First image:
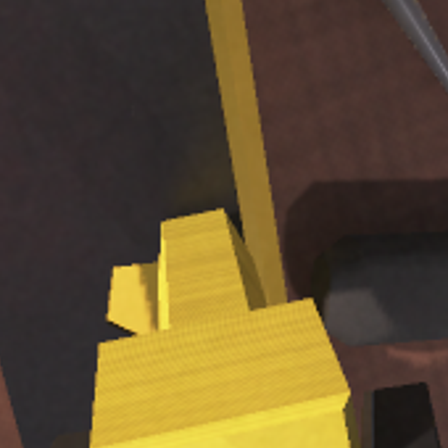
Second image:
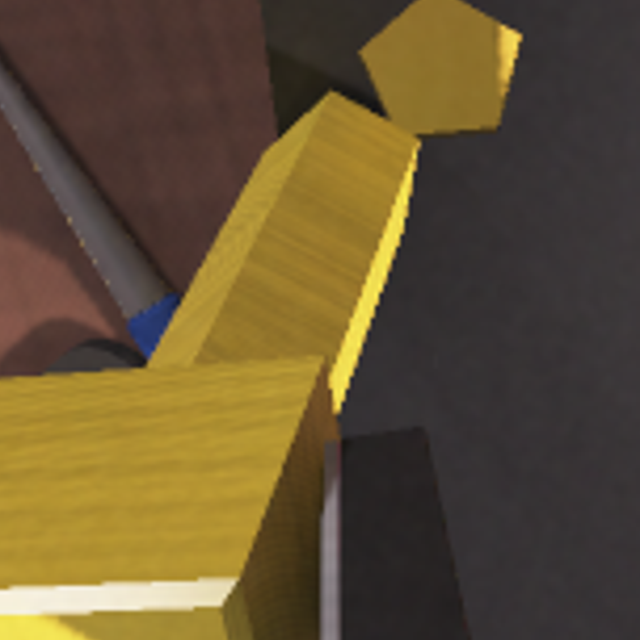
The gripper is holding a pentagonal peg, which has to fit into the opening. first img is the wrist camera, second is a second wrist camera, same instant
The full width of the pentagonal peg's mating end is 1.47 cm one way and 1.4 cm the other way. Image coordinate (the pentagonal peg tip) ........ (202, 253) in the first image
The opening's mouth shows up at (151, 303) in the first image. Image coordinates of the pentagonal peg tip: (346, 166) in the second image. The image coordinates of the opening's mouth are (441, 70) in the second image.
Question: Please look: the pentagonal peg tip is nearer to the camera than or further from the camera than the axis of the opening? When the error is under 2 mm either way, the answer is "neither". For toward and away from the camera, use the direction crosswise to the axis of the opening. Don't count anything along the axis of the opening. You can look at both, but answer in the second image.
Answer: Further

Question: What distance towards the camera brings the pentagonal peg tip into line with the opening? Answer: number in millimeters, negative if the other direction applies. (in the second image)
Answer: +9.1

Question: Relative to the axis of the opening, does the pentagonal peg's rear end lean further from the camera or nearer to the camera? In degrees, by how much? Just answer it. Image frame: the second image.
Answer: Further, 3°

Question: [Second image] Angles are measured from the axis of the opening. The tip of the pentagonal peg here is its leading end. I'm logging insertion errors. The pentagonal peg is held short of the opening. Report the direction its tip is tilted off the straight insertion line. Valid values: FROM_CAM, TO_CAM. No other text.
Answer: TO_CAM

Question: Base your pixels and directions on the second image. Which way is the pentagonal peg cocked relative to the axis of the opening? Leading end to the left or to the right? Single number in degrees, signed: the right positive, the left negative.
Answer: +7

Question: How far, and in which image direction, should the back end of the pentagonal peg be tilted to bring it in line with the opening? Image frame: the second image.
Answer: 7° to the right

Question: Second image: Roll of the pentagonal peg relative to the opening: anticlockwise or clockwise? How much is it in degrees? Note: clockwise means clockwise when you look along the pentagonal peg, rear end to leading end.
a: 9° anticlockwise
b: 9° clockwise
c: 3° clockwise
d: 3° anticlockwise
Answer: d
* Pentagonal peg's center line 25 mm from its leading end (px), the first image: (210, 305)
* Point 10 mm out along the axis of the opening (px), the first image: (143, 327)
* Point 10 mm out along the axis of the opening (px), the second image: (441, 103)
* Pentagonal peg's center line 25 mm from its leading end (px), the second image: (297, 277)
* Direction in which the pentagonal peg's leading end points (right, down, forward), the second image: [0.17, -0.51, 0.84]
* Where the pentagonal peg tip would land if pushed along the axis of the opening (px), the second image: (347, 158)
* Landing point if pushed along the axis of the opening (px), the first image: (203, 248)

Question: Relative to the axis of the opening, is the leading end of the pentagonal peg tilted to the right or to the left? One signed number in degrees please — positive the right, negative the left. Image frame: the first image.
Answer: -6

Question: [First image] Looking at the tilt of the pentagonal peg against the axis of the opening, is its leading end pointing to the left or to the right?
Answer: Left
